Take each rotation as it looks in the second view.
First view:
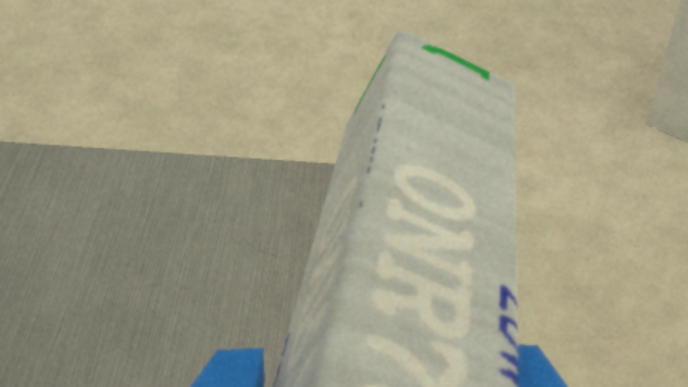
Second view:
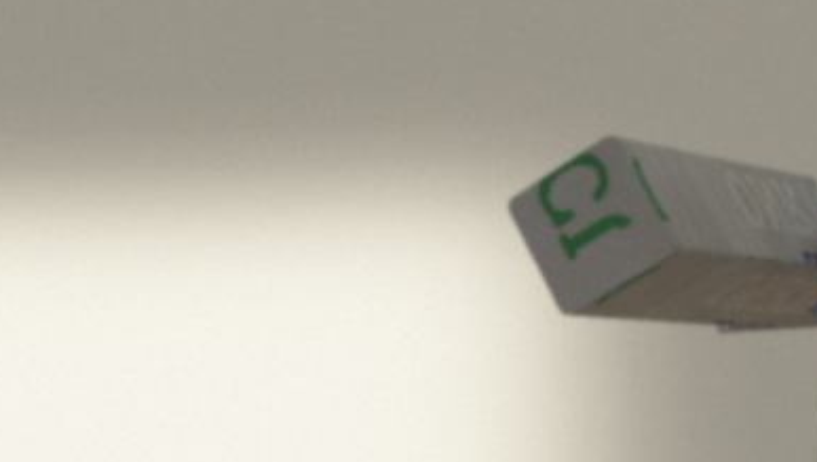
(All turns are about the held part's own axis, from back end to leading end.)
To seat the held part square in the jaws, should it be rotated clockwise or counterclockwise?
clockwise
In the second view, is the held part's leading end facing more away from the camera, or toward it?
toward
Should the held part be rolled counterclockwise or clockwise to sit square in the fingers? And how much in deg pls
clockwise, 25°
